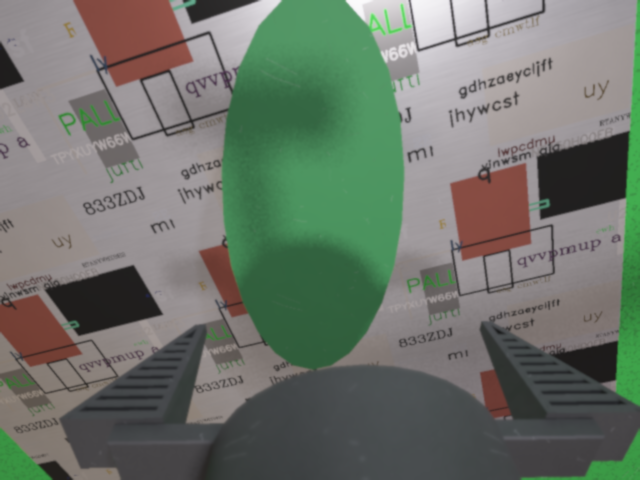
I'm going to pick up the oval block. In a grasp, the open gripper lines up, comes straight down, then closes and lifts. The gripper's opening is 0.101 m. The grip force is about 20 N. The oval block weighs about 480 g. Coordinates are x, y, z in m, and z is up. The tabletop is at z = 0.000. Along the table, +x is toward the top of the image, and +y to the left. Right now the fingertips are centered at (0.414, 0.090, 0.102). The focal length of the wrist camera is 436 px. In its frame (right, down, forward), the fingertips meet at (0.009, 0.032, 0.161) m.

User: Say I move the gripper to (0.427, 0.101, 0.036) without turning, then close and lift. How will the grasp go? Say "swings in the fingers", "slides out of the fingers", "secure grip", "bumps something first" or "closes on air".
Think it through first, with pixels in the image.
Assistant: Open fingertips: (209, 218) and (417, 216)
Their height above the table: 0.036 m
Way in: clear.
The fingers overlap it by 0.006 m from their tips.
Width at the pads: 0.083 m
Once gripped, the pads press on it head-on.
Weight: about 480 g
Center of mass: (313, 203), 0.002 m horizontally from the middle of where it's gripped
The pads can hold that.
Answer: secure grip

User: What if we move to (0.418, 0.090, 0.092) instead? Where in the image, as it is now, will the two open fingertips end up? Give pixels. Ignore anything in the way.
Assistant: (210, 303) and (474, 301)

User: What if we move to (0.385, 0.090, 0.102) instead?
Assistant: (215, 385) and (467, 382)
